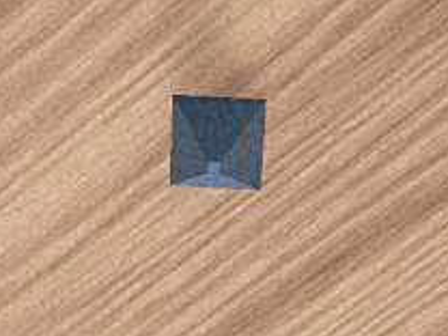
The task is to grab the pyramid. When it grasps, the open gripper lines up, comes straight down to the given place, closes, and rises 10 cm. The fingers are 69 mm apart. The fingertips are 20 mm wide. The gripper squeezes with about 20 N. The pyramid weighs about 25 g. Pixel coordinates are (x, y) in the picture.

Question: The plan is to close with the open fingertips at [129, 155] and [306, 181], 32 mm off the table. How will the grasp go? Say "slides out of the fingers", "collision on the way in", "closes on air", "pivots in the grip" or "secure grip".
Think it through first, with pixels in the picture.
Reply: Way in: clear.
The fingers overlap it by 15 mm from their tips.
Width at the pads: 15 mm
Once gripped, the pads press on it about 20° from head-on.
Weight: about 25 g
Center of mass: [216, 149], 0 mm horizontally from the middle of where it's gripped
The pads can hold that.
Answer: secure grip
